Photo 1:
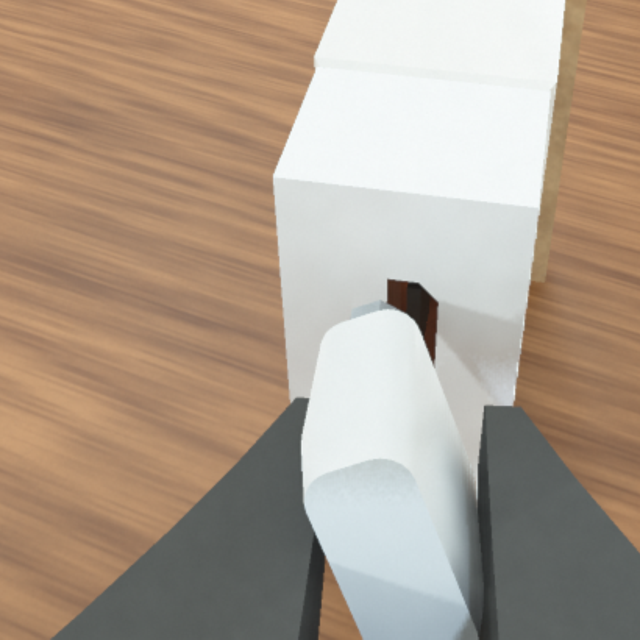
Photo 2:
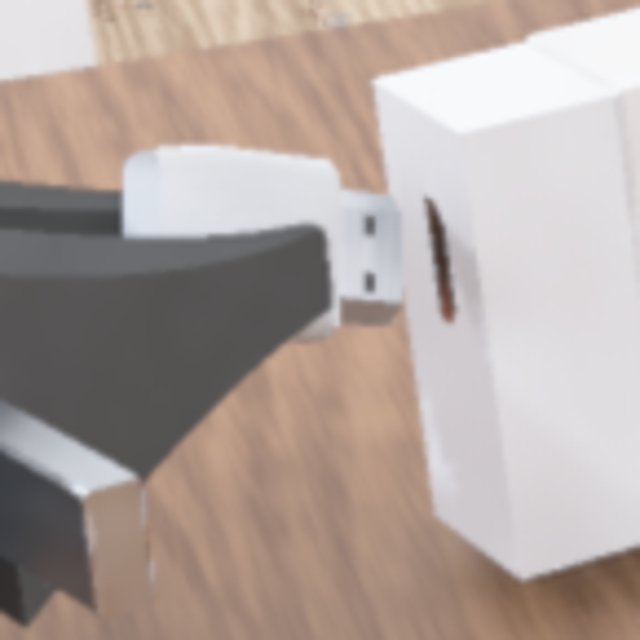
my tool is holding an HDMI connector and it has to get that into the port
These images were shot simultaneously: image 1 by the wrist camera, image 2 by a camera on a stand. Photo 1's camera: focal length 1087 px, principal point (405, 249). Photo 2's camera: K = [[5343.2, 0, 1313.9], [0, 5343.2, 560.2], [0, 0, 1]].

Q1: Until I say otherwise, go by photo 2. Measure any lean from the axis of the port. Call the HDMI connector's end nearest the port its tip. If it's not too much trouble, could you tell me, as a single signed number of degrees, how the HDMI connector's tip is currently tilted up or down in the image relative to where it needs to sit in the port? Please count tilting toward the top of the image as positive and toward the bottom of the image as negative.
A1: -18°
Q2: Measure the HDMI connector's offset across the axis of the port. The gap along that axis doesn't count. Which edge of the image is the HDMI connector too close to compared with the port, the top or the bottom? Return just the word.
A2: top
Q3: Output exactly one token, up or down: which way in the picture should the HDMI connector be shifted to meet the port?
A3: down
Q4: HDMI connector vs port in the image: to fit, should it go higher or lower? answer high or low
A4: low
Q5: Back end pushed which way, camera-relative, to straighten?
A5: Away from the camera.
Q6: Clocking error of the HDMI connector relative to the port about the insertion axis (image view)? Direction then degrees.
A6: CCW 23 deg
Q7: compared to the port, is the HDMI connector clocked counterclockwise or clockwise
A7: counterclockwise
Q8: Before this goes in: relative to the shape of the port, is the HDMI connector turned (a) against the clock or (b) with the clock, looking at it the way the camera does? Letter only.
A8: a
